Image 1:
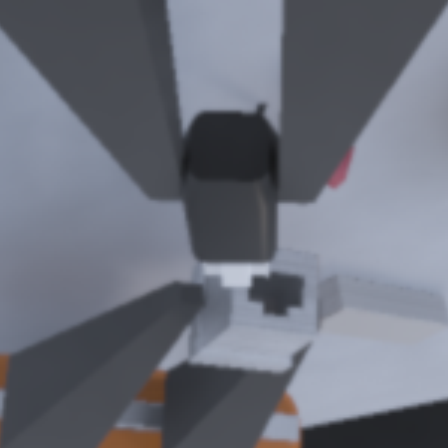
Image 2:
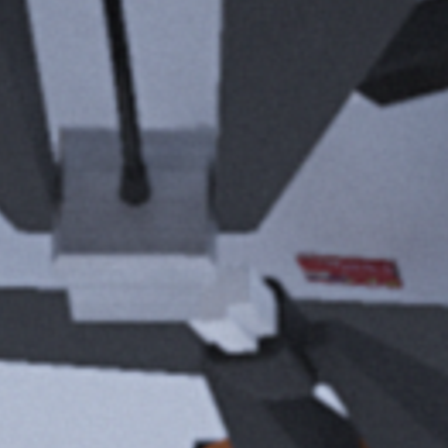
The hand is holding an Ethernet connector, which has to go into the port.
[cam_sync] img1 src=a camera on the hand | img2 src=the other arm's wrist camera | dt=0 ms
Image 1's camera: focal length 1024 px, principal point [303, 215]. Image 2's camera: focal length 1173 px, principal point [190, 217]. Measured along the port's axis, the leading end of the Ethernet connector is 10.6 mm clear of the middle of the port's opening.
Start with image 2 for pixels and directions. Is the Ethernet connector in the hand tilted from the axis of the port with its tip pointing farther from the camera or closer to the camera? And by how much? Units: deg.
2.0° closer
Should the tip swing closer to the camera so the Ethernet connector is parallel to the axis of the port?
No
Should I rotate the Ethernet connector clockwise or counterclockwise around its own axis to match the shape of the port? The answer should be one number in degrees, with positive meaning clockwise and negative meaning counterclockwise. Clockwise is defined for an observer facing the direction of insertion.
-0.5
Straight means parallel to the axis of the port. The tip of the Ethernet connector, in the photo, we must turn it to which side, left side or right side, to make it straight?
right
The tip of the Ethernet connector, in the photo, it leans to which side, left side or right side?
left
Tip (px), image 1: [237, 258]
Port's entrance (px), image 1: [276, 288]
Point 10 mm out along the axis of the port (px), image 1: [295, 272]
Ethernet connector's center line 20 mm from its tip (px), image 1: [234, 213]
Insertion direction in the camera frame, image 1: [-0.39, 0.36, 0.85]
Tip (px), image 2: [213, 288]
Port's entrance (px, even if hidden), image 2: [137, 265]
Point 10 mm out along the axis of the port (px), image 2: [138, 291]
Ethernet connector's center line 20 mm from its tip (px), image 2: [250, 328]
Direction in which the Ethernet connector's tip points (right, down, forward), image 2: [-0.34, -0.39, -0.86]
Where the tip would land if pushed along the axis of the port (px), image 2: [216, 261]
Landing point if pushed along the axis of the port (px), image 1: [219, 276]
